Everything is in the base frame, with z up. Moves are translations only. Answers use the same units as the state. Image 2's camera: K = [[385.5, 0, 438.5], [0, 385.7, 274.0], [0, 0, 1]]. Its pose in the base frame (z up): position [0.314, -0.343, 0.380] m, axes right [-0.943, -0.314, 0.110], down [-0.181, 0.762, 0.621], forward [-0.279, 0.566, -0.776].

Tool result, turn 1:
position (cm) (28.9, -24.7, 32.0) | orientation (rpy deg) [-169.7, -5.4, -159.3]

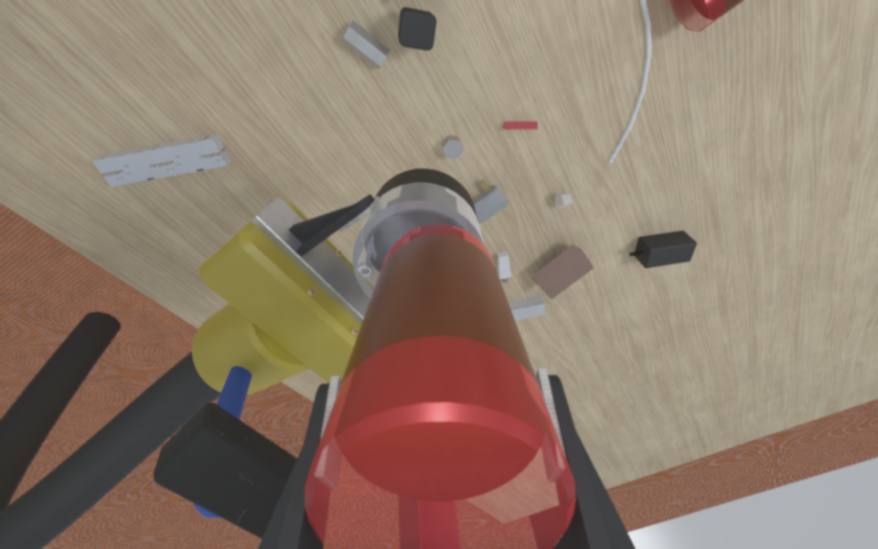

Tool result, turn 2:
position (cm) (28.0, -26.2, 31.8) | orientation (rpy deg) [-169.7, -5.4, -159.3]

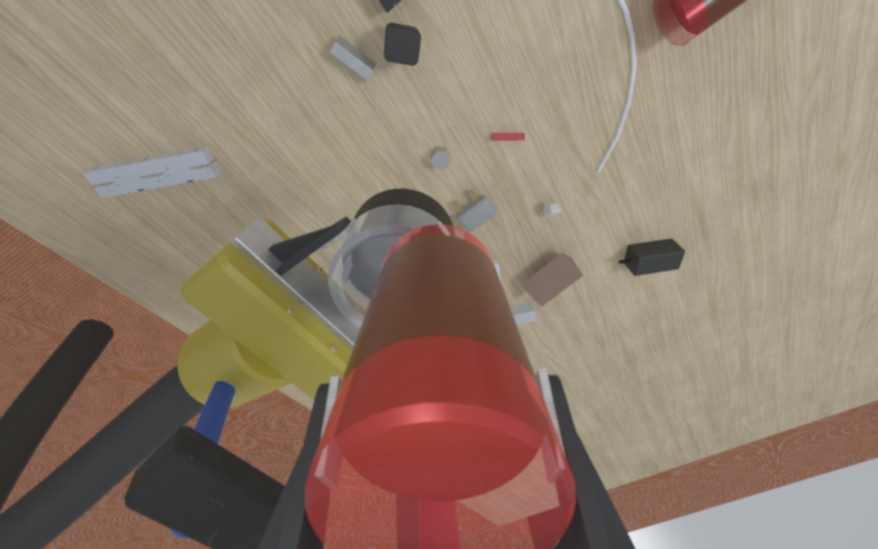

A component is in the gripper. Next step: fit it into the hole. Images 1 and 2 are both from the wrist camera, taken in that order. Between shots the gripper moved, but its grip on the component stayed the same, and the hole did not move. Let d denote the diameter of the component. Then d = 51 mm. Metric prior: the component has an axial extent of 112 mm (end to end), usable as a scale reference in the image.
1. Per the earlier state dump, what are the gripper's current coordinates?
(28.0, -26.2, 31.8)
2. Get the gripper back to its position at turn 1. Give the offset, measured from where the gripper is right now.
(0.9, 1.5, 0.2)
